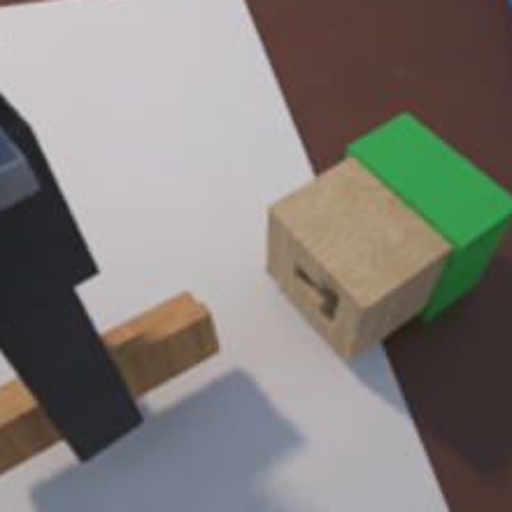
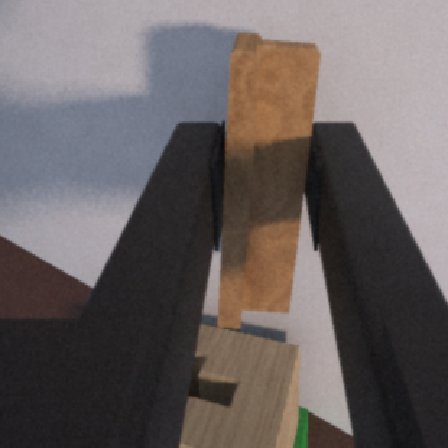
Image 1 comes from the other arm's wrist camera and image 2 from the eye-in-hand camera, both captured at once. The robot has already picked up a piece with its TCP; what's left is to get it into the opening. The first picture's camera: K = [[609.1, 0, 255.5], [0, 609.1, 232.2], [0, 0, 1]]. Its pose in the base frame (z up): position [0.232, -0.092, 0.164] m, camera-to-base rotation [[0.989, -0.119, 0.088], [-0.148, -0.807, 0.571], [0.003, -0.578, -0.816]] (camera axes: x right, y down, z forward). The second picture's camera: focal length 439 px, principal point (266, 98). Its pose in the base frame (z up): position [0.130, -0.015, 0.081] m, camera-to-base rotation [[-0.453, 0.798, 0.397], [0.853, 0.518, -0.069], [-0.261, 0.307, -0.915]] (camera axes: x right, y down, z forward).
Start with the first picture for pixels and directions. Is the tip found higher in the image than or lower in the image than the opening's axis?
Higher

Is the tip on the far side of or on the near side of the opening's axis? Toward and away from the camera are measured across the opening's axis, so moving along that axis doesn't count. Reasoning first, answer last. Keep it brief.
The first picture: tip at (203, 313), opening at (314, 290)
The second picture: tip at (254, 303), opening at (203, 385)
Let g be the gap along the axis, d the offset away from the first picture's camera, and s the offset downward in the first picture
s ≈ -13.8 mm
In the first picture it looks 34.7 mm out along the axis: 0.93 g + 0.37 d + 0.01 s = 34.7
In the second picture it looks 16.0 mm across the axis (right is positive): 0.76 d - 0.65 s = 16.0
Solving: g = 33.8 mm, d = 9.2 mm
Final answer: Far side

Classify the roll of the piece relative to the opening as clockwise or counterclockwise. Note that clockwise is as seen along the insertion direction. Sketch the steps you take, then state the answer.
Across its tip, its midline runs from (191, 297) to (215, 330)
Matched to the opening, that would run from (190, 293) to (216, 334)
So it's rolled about 15° counterclockwise
Final answer: Counterclockwise

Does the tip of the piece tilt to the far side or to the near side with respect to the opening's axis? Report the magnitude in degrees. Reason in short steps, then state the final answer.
If it were straight, the piece would be seen about 78° from end-on
It's seen about 80° from end-on
Its tail end leans 80 - 78 = 2° to the far side, so its tip points to the near side
Final answer: Near side, 2 degrees
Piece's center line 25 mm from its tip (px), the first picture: (134, 350)
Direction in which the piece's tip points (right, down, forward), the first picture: [0.85, -0.43, 0.31]
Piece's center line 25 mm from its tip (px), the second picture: (260, 231)
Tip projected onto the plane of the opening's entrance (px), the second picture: (255, 389)
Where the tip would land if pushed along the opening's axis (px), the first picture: (283, 262)

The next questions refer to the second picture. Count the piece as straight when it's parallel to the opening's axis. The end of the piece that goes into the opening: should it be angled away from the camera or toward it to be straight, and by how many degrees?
Toward the camera, 2°
